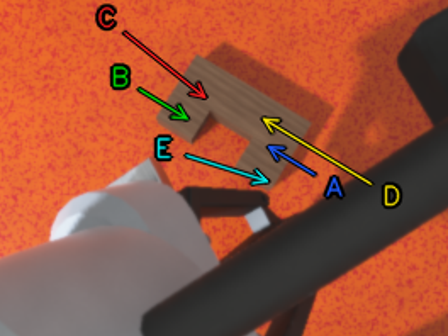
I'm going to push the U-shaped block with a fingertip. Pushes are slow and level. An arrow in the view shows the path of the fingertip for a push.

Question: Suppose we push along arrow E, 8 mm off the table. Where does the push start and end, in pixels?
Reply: From (186, 155) to (267, 181)

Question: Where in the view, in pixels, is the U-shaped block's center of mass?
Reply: (235, 120)

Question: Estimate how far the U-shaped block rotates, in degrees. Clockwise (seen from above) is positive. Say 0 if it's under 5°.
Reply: -24
